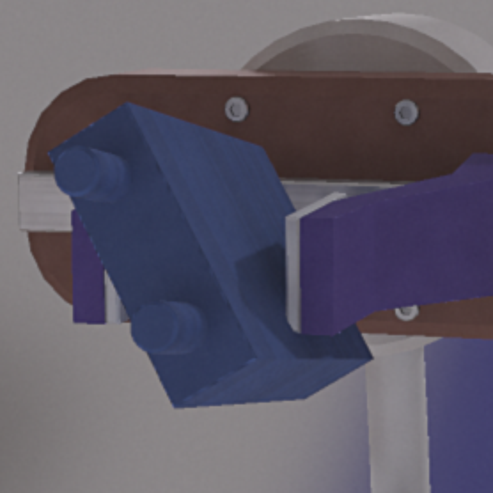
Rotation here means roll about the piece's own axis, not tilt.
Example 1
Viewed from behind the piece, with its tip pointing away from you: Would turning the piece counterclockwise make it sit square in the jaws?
yes

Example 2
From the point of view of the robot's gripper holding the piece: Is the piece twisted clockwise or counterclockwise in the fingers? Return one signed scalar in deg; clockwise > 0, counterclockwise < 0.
32

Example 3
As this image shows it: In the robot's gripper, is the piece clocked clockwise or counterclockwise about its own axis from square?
counterclockwise

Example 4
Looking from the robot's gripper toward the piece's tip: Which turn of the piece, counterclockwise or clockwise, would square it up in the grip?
counterclockwise
